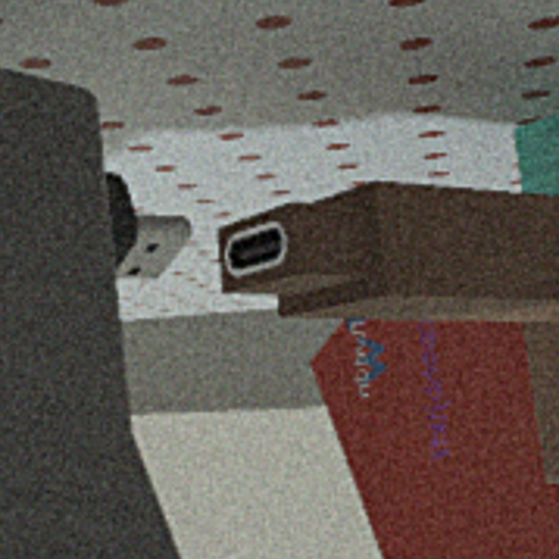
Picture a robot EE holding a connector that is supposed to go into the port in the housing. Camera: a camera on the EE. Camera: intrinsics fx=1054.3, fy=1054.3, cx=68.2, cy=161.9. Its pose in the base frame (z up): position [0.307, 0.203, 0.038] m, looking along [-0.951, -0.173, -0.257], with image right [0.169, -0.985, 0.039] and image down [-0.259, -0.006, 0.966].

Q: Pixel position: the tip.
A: (171, 248)
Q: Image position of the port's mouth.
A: (254, 249)
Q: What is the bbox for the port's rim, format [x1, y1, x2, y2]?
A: [228, 227, 283, 270]
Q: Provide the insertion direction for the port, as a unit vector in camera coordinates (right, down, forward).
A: [0.91, 0.07, 0.41]
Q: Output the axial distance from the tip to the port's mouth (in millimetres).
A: 8.5 mm
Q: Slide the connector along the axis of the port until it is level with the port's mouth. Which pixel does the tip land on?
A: (250, 252)
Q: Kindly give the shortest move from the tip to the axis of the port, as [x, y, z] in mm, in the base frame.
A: [0.7, -0.2, -0.1]
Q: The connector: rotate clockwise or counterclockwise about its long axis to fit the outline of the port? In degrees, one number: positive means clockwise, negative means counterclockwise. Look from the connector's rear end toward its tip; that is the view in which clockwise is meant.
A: +24
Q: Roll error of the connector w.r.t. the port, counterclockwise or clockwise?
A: Counterclockwise
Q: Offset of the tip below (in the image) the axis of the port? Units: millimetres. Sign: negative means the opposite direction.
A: +0.3
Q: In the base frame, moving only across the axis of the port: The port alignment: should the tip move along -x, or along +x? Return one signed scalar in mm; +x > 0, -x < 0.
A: +0.7
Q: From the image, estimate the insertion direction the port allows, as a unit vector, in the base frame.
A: [-0.26, -0.97, 0.00]
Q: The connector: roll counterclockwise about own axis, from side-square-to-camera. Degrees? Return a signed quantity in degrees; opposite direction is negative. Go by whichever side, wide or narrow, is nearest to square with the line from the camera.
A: +35
